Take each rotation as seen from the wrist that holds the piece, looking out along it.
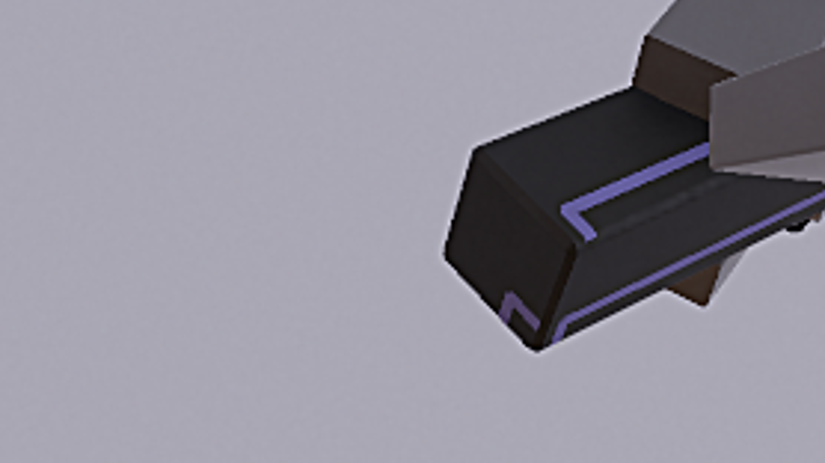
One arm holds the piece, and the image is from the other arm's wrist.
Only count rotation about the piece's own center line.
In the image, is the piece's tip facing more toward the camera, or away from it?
Toward
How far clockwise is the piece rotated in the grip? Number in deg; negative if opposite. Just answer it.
-5
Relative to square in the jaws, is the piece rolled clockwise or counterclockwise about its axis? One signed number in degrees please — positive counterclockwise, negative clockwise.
+5
